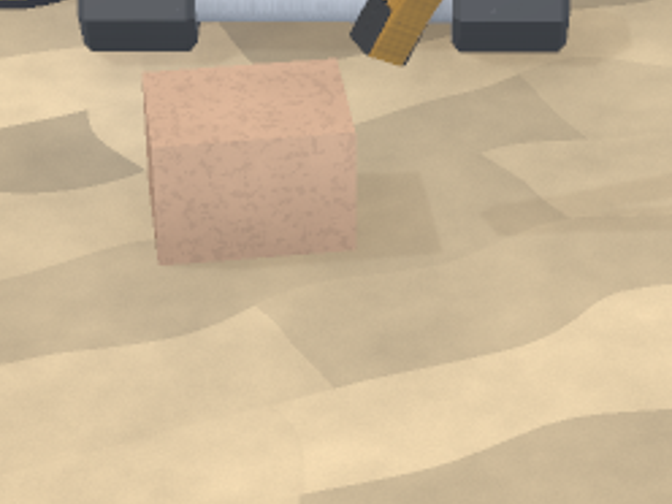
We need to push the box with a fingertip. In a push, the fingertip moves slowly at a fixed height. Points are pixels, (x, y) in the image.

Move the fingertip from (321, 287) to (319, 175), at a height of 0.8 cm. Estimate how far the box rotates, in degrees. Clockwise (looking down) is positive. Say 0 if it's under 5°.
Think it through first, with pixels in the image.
In the image, it goes mostly up.
The center of mass is at (248, 161). Projected to the push's height, it's at (250, 200).
The push's line passes right of the center of mass.
Pushing up, right of the center of mass, turns it counterclockwise.
Answer: -57
